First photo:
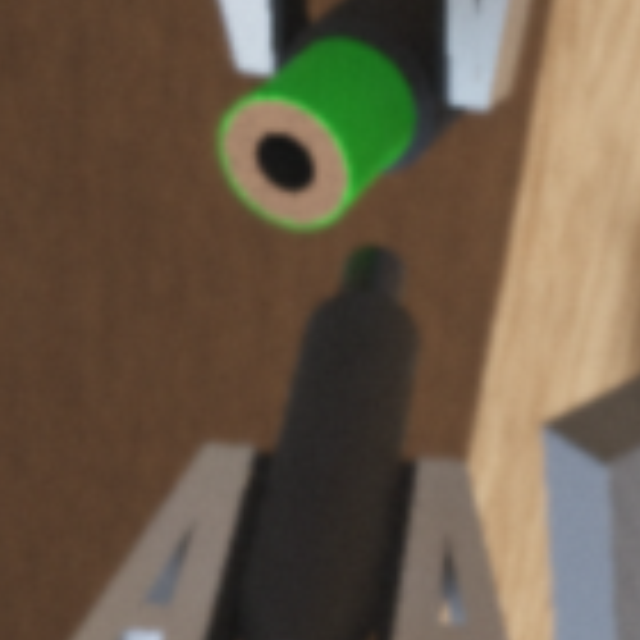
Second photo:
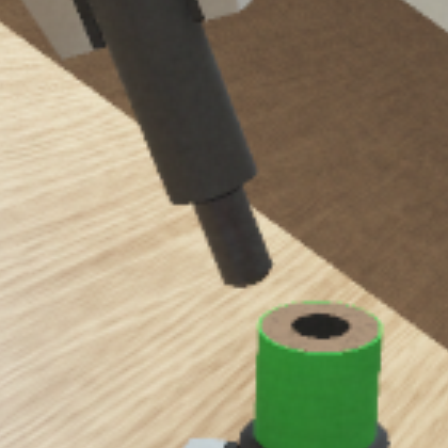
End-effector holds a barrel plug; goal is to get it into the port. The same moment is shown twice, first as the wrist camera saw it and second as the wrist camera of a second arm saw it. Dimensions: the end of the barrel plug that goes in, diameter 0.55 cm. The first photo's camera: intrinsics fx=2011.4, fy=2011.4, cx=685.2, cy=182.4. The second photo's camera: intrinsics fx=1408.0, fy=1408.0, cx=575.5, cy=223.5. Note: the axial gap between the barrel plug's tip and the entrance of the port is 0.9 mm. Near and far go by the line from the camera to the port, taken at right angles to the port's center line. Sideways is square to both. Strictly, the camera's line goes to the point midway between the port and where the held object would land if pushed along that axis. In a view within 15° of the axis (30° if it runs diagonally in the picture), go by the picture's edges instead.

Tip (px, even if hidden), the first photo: (376, 267)
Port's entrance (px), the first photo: (285, 162)
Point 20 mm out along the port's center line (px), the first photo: (153, 279)
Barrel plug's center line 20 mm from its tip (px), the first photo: (348, 405)
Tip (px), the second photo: (250, 279)
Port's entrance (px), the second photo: (320, 326)
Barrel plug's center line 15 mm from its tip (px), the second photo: (199, 149)
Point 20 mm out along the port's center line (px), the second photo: (330, 137)
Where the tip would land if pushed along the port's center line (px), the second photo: (250, 287)
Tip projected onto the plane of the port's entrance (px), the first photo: (380, 262)

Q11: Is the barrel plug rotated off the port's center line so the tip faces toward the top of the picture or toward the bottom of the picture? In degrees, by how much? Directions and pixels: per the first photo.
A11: 16° up

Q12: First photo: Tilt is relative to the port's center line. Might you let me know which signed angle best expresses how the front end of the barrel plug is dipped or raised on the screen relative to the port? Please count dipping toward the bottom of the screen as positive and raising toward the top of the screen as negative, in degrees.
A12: -16°

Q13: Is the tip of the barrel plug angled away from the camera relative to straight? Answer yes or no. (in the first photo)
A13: yes

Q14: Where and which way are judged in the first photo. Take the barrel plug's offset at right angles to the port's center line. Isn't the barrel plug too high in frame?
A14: No

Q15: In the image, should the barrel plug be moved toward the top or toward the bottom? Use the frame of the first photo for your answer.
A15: Top
